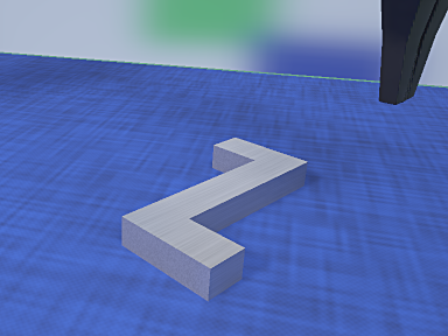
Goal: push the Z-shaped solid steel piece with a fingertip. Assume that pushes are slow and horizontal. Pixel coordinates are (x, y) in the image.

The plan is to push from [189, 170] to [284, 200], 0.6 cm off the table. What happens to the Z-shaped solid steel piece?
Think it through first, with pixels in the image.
In the image, it goes mostly right.
The center of mass is at [225, 199].
The push's line passes above the center of mass.
Pushing right, above the center of mass, turns it clockwise.
Answer: It slides, and turns clockwise by about 25° (seen from above).
